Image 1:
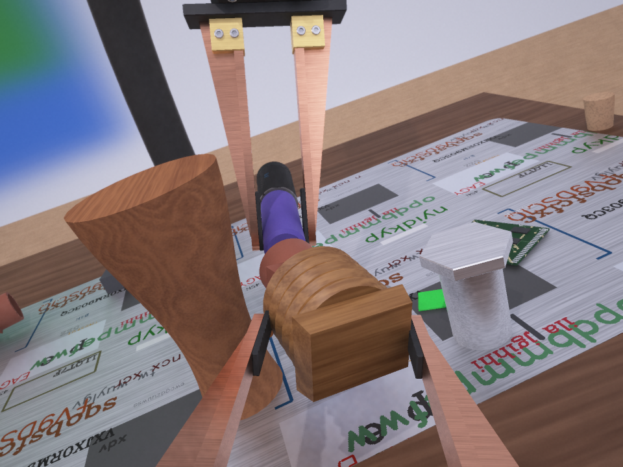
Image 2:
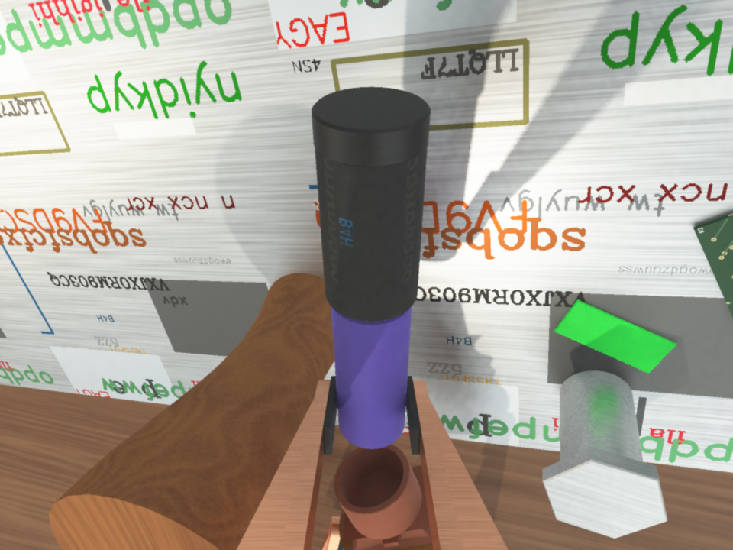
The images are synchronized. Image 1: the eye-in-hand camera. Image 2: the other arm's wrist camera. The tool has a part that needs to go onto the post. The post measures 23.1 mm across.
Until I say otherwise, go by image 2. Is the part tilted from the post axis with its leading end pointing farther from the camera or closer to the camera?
Farther

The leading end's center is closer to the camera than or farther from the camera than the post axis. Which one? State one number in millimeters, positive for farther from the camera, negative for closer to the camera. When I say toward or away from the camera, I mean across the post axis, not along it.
-4.5

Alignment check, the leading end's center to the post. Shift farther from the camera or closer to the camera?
Farther

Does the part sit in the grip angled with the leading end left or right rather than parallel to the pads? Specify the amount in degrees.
Left, 27.4°

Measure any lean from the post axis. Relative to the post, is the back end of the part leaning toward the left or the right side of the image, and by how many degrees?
Toward the right side, 17.4 degrees

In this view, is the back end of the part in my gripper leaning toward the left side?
No
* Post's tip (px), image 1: (285, 249)
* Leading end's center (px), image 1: (288, 266)
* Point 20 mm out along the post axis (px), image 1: (288, 268)
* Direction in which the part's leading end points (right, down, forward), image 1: [-0.42, -0.37, 0.83]
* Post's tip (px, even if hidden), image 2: (371, 423)
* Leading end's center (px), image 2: (371, 475)
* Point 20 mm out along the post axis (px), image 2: (371, 456)
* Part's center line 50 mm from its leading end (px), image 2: (406, 542)
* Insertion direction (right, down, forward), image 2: [-0.01, -0.79, -0.62]
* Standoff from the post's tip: 25.4 mm
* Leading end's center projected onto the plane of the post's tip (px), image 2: (370, 434)
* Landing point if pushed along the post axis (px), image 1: (284, 242)
